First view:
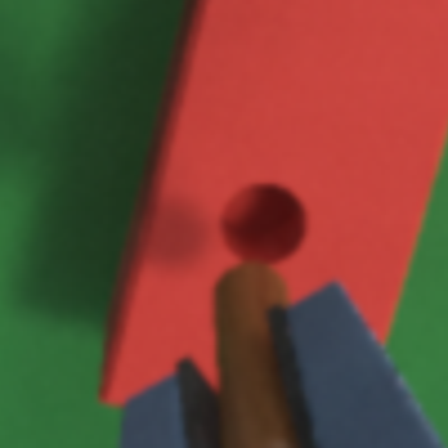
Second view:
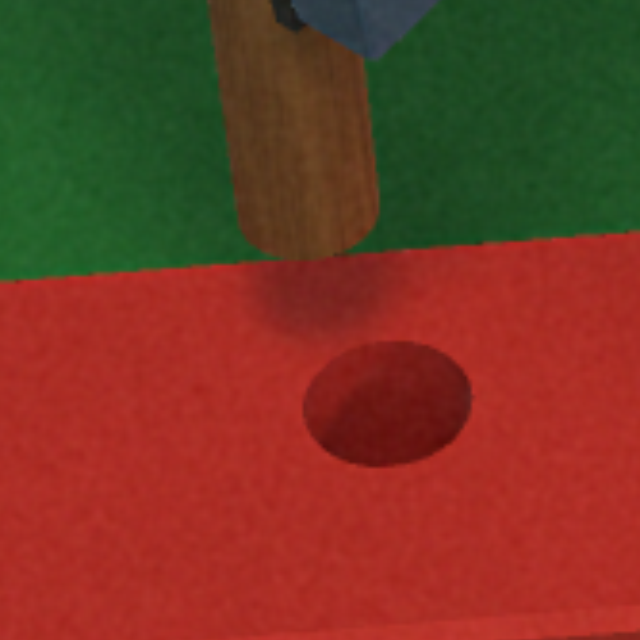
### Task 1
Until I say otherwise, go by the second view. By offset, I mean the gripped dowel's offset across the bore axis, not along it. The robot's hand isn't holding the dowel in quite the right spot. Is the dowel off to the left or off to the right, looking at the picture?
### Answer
It's off to the left.

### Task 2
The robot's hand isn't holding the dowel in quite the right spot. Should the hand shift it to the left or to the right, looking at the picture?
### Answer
It should shift it to the right.

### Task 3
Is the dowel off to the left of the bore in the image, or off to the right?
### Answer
It's off to the left.

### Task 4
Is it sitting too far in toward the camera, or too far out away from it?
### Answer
Too far out away from it

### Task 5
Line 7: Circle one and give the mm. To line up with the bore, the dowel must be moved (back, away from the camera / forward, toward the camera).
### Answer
Forward, toward the camera, 1 mm
